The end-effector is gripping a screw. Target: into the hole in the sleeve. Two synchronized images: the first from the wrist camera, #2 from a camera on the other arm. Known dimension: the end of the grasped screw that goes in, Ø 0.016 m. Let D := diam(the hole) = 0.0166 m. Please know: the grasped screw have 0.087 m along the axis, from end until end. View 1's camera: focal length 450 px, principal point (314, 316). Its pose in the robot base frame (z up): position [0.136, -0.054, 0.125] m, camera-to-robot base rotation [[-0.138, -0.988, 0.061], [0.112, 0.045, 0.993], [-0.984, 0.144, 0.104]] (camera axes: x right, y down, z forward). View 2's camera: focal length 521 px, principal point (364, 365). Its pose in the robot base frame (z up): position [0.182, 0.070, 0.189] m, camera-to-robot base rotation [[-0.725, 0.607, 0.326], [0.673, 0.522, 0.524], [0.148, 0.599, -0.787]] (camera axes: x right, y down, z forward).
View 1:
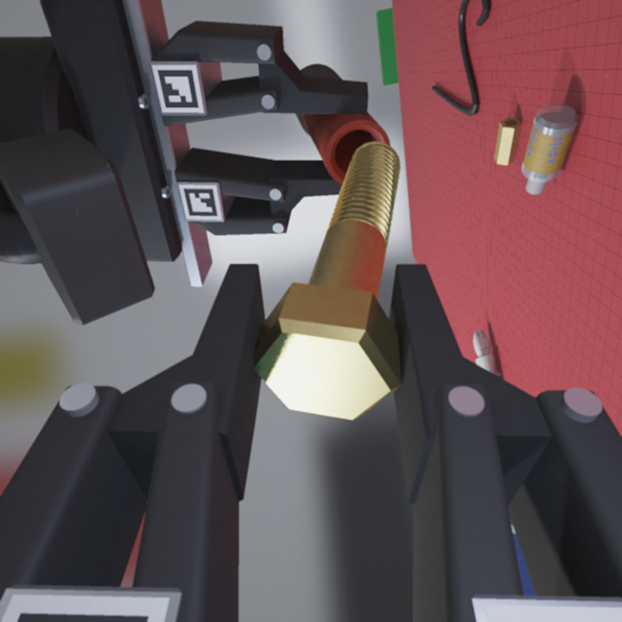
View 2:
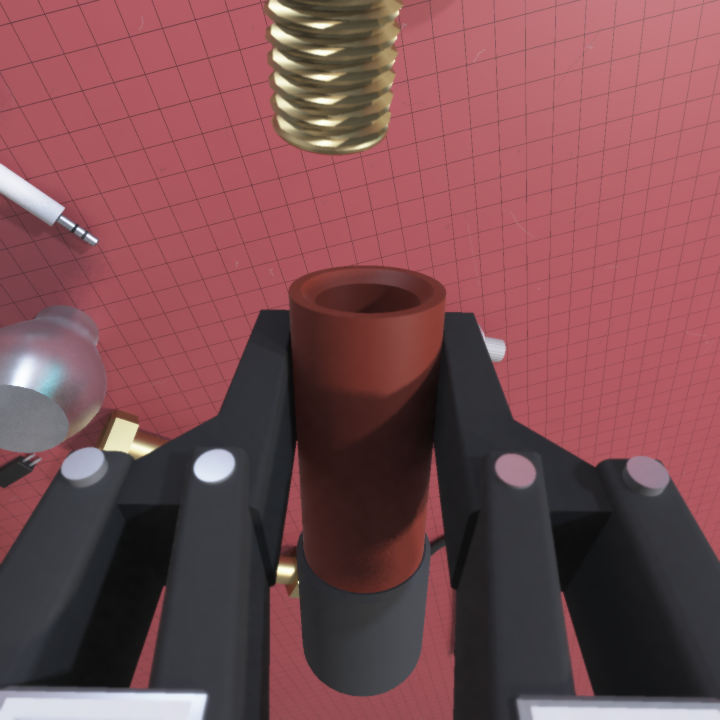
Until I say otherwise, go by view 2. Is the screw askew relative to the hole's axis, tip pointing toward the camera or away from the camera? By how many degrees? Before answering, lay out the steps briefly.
If it were straight, the screw would be seen about 87° from end-on
It's seen about 64° from end-on
Its back end leans 87 - 64 = 23° toward the camera, so its tip points away from the camera
So: 23° away
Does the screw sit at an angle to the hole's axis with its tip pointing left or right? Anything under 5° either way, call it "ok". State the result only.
ok
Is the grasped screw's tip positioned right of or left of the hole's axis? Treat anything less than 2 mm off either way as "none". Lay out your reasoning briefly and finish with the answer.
Tip at (331, 127), hole at (367, 288)
Gap along the axis ≈ 22.7 mm
Pushed straight in, it lands at (333, 288)
Its miss has a component of 33.5 px left
Scale that way ≈ 6.46 px/mm
Offset = 33.5 / 6.46 = 5.2 mm
So: Left
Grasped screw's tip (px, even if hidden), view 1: (375, 165)
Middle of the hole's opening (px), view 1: (358, 155)
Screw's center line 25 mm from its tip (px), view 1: (365, 205)
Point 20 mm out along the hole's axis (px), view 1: (373, 177)
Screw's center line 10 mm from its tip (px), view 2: (332, 45)
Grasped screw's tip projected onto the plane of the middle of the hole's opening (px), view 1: (357, 140)
